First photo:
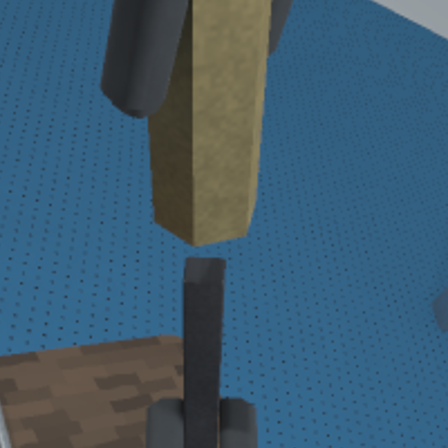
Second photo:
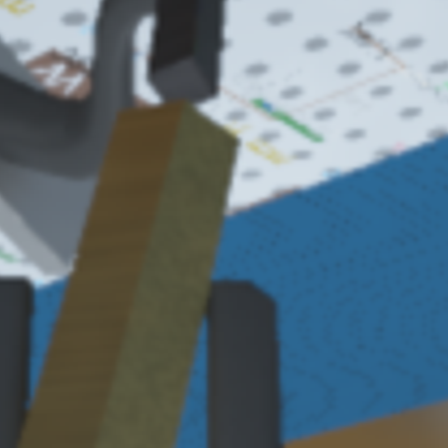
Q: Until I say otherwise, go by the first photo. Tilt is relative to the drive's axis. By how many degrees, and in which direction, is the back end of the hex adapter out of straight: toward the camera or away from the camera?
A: 7.0°, toward the camera
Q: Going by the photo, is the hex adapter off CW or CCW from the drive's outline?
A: It's off 9.2° CW.
